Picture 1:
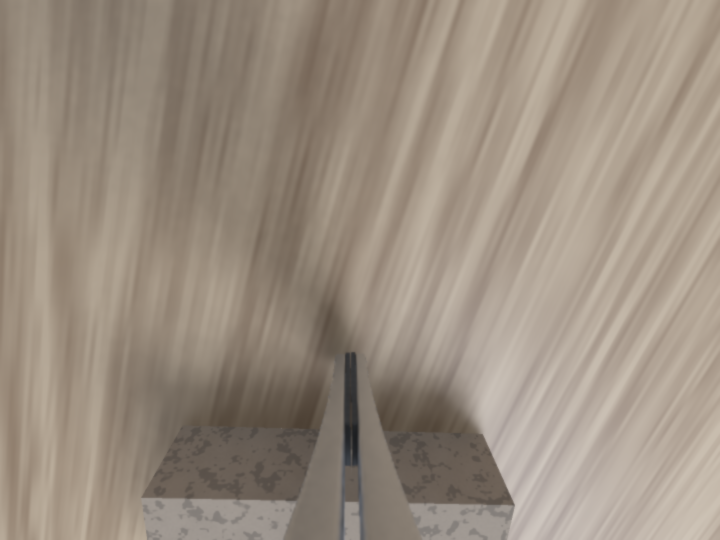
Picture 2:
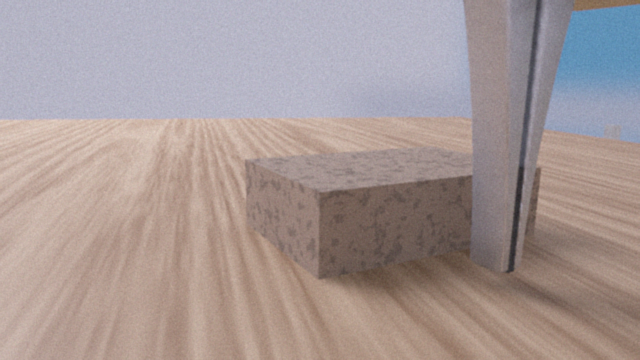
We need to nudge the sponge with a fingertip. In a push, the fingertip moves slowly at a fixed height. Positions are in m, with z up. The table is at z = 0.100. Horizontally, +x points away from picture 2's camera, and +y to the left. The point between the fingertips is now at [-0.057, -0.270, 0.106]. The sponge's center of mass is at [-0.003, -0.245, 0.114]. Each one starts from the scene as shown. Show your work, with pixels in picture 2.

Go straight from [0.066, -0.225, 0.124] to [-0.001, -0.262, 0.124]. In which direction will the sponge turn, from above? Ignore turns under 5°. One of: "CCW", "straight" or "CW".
Center of mass: [388, 196]
Path: [336, 149] to [429, 174]
Looking along the push, its line passes 0.016 m left of the center of mass.
Pushing on the left turns it clockwise.
Answer: CW

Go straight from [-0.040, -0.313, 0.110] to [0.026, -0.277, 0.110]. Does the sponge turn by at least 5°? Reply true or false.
Center of mass: [388, 196]
Path: [602, 238] to [447, 192]
Looking along the push, its line passes 0.042 m right of the center of mass.
Pushing on the right turns it counterclockwise.
Answer: true

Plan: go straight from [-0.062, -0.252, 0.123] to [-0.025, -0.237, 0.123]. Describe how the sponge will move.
Center of mass: [388, 196]
Path: [444, 215] to [376, 186]
Looking along the push, its line passes 0.016 m left of the center of mass.
Pushing on the left turns it clockwise.
Answer: It slides, and turns clockwise by about 10° (seen from above).

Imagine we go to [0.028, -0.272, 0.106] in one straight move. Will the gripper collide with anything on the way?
Path of the gripper's tip: [494, 266] to [435, 197]
Height above the table: 0.006 m to 0.006 m
After 0.025 m, a finger hits the sponge at [473, 174].
Answer: Yes

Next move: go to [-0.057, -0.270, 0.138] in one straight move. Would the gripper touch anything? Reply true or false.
Path of the gripper's tip: [494, 266] to [503, 164]
Height above the table: 0.006 m to 0.038 m
Nothing is in the way.
Answer: false

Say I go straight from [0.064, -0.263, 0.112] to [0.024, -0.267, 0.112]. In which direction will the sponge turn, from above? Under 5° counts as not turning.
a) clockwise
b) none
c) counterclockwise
Center of mass: [388, 196]
Path: [404, 171] to [427, 188]
Looking along the push, its line passes 0.025 m left of the center of mass.
Pushing on the left turns it clockwise.
Answer: a
